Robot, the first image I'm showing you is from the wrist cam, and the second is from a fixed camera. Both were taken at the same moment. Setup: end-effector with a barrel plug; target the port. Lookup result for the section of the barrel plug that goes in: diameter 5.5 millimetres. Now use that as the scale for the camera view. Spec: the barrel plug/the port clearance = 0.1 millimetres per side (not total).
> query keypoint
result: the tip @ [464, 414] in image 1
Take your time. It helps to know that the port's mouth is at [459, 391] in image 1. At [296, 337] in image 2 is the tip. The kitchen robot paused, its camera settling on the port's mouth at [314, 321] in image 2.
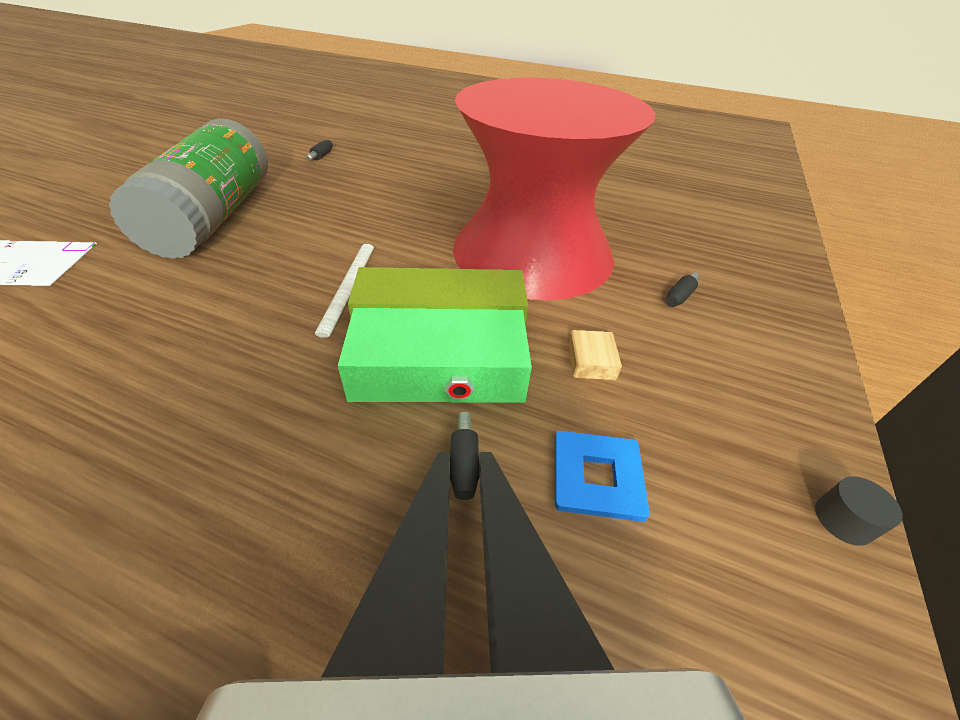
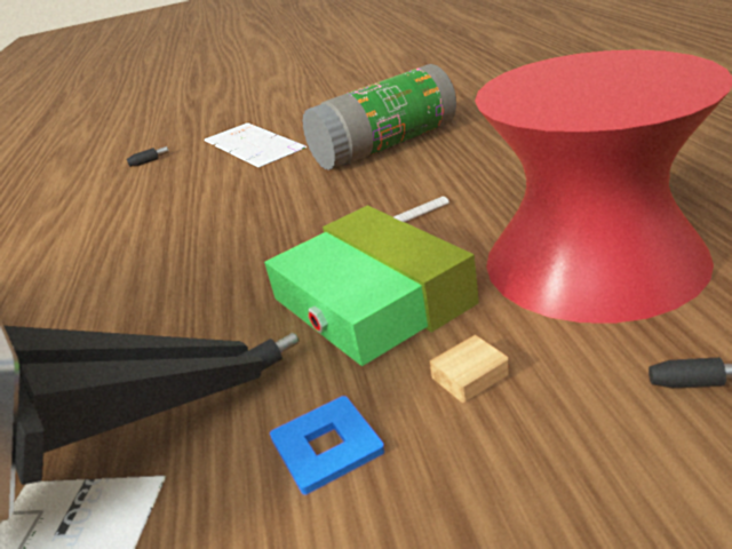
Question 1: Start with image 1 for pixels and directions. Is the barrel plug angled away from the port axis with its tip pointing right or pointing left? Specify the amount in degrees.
0°
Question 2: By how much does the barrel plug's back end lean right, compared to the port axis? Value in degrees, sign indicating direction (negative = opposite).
0
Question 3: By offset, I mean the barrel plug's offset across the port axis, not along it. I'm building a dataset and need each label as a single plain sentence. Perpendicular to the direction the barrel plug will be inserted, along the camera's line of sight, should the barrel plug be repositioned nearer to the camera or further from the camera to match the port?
It should be repositioned nearer to the camera.
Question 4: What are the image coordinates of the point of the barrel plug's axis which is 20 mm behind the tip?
[464, 456]
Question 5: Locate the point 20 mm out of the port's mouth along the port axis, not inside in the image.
[459, 429]
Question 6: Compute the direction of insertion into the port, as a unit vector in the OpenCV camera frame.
[-0.03, -0.71, 0.70]
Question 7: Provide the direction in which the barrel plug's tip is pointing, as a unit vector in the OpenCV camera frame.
[-0.03, -0.71, 0.70]
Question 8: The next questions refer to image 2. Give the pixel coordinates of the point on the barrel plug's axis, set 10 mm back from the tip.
[277, 348]
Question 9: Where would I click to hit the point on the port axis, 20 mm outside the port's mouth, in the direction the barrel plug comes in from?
[277, 342]
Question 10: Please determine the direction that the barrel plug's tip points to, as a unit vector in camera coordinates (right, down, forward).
[0.80, -0.43, 0.43]
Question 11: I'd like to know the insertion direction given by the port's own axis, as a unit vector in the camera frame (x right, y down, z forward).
[0.80, -0.43, 0.43]
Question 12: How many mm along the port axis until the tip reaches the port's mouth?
11 mm
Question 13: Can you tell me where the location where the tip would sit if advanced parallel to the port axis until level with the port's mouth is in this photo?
[317, 326]
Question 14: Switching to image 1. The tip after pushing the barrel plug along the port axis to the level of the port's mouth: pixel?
[464, 393]
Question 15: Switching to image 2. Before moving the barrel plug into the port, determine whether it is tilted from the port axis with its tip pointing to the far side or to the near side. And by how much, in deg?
0°
